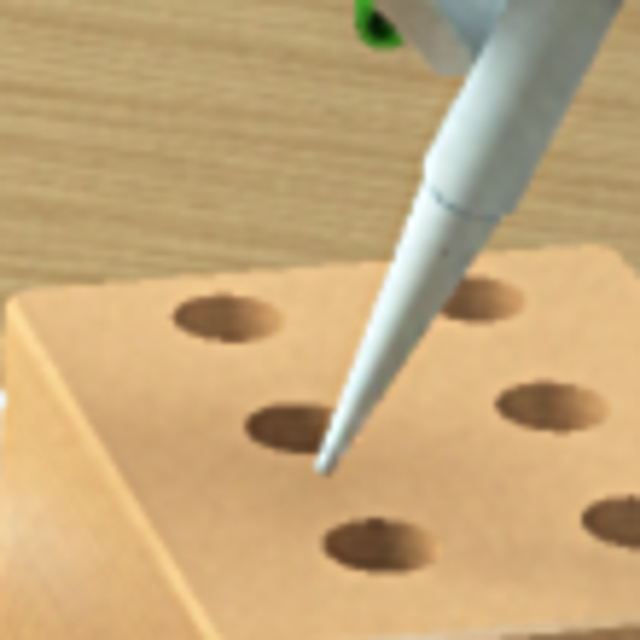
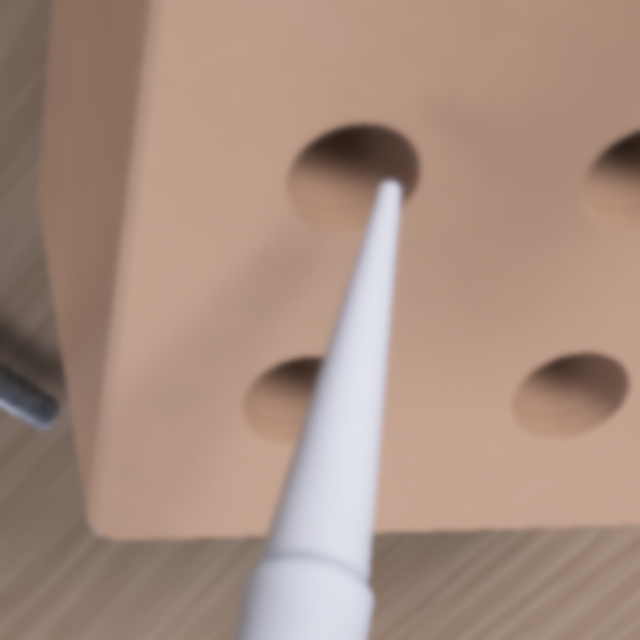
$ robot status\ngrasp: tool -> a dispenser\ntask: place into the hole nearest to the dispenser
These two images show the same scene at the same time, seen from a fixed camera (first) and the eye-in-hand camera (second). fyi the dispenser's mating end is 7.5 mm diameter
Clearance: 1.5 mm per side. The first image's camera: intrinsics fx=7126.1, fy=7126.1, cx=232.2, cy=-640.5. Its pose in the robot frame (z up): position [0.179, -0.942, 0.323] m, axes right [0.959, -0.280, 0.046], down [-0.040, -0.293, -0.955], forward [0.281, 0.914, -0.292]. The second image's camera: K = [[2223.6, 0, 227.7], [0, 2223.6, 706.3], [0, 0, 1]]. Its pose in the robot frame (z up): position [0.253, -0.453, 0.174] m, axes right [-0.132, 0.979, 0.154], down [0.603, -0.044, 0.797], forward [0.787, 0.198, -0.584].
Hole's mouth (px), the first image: (382, 546)
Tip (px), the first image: (324, 469)
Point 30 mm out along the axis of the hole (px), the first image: (400, 229)
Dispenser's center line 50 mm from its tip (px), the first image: (548, 34)
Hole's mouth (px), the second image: (353, 178)
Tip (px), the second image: (389, 188)
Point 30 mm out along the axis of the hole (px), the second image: (435, 467)
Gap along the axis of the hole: 7.8 mm
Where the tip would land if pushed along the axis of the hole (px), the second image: (369, 119)
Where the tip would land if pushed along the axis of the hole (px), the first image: (319, 550)
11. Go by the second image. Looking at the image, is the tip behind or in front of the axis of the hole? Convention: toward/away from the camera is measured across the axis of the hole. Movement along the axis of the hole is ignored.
In front
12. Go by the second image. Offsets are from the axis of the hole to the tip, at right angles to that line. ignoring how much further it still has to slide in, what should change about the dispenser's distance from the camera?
make it farther
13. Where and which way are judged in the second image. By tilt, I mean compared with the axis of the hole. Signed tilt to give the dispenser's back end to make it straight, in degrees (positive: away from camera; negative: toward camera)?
-6.9°
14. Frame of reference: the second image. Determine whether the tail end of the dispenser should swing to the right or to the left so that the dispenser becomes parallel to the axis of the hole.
Right
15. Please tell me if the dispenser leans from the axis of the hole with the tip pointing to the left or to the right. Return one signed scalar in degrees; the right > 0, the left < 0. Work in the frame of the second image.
+22.2
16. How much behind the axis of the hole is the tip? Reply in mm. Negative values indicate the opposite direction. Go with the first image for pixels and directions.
-1.6
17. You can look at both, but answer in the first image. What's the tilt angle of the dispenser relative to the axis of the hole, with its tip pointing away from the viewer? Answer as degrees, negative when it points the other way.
+12.8
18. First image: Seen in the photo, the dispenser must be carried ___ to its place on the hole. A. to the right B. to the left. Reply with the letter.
A
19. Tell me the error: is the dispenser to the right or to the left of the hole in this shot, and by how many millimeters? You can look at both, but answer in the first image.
To the left, 5.4 millimeters
